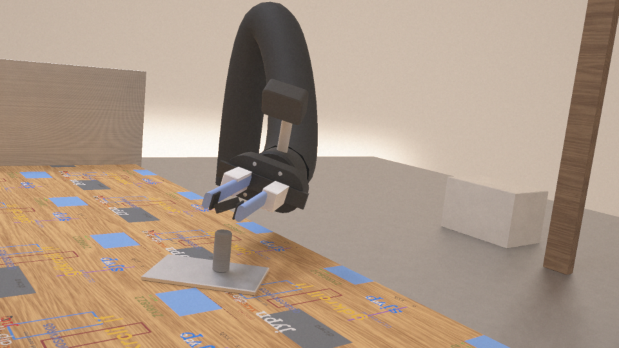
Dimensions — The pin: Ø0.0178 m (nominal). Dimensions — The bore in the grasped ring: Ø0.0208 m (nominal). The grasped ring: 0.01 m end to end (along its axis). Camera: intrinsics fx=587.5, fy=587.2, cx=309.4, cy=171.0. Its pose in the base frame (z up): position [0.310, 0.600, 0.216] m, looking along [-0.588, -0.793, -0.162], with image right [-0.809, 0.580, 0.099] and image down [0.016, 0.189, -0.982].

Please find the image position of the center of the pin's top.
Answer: [223, 231]

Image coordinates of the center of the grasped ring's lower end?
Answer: [228, 209]

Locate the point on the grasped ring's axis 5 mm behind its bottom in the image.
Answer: [227, 205]

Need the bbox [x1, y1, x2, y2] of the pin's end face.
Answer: [216, 229, 230, 233]

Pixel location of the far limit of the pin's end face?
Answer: [223, 229]

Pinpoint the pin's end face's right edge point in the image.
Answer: [230, 231]

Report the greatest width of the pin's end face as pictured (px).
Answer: 14

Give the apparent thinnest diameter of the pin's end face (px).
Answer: 4

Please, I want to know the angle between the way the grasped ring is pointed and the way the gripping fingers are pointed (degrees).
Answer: 86.2

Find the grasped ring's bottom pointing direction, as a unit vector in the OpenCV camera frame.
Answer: [0.32, 0.95, 0.01]

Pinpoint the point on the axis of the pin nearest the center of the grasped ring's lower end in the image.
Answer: [225, 209]

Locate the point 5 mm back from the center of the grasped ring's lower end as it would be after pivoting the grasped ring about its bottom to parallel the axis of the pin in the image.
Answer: [229, 204]

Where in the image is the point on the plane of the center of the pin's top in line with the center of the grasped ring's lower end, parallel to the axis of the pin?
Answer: [227, 231]

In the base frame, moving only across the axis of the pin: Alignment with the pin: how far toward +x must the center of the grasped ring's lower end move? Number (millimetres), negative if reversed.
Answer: 3.7

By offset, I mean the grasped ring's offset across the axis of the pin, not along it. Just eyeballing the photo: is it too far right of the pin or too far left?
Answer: It's too far right.

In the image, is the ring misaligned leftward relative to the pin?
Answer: No

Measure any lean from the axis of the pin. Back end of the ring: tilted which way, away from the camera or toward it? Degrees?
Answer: Away from the camera, 11.8°

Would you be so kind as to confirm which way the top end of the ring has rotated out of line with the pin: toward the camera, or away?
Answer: Away

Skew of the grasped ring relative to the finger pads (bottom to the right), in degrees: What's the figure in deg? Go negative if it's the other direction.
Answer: 38.3

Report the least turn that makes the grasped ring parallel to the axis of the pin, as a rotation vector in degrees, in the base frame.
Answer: [-21, -15, 0]

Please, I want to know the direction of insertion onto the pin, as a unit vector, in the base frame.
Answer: [0.00, 0.00, -1.00]

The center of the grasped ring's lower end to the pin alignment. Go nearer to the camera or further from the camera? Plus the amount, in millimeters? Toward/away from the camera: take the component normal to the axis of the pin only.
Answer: Can't tell exactly from this view: probably between 6.0 mm nearer and 10.0 mm further. A closer look or another angle would help.

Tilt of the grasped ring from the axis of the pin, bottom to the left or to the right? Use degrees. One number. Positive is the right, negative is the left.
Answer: 22.7
